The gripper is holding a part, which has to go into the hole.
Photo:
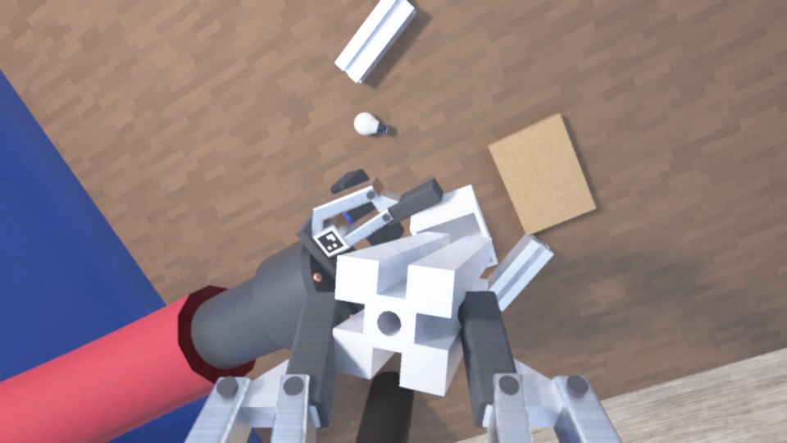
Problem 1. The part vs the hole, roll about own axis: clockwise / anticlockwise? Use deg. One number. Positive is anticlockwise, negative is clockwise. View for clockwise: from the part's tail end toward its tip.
-22.5
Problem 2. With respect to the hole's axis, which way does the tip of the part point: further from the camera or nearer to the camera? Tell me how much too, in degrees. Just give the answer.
26.1 deg further
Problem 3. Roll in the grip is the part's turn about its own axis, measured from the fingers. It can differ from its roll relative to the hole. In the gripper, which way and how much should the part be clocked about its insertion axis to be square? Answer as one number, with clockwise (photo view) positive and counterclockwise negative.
-5.0°
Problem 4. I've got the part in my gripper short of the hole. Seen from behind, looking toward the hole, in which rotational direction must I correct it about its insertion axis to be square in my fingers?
Counter-clockwise
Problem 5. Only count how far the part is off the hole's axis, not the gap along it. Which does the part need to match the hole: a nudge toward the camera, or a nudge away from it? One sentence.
It needs a nudge away from the camera.
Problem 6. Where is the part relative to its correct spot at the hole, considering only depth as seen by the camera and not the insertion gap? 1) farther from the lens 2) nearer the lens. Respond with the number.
2
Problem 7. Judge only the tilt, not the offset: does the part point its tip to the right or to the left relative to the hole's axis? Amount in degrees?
11.1 deg right
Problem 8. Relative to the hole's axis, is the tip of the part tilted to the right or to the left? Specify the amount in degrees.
11.1 deg right
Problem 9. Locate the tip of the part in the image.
(456, 266)
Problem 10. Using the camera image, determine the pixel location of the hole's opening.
(454, 247)
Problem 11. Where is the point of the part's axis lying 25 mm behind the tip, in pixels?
(445, 276)
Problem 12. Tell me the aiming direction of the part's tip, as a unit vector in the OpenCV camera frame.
[0.33, -0.04, 0.94]
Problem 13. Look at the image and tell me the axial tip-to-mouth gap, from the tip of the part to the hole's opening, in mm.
21
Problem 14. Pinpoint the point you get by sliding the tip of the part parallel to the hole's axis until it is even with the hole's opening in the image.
(453, 243)
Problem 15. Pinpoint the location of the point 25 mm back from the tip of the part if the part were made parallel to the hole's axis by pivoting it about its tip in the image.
(460, 301)
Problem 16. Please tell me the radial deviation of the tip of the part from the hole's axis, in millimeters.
2
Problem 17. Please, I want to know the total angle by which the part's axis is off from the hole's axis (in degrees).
28.2
